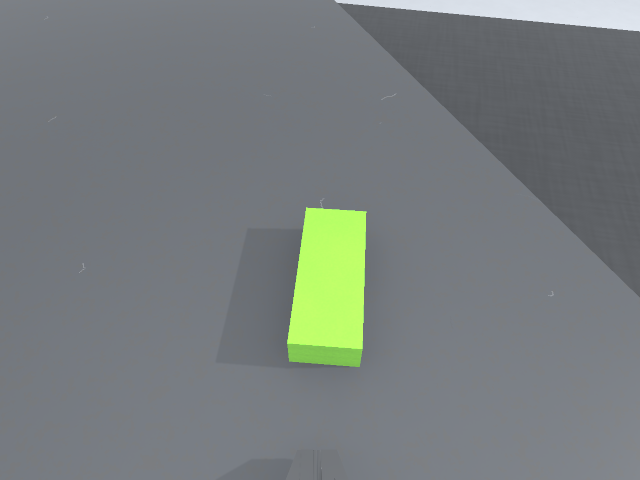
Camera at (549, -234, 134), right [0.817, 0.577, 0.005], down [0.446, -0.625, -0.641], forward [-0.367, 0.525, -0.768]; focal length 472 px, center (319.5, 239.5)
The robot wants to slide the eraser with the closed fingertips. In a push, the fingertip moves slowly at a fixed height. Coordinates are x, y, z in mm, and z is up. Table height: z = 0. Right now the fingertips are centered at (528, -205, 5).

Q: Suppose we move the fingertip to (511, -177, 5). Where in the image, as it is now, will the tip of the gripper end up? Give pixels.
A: (326, 341)

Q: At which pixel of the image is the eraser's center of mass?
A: (330, 280)

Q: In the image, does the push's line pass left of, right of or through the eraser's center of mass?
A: Through it

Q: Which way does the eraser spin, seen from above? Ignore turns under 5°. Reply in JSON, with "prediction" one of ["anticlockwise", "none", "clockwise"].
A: {"prediction": "none"}

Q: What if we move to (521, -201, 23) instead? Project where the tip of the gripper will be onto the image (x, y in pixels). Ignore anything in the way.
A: (301, 402)

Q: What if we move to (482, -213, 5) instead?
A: (168, 381)
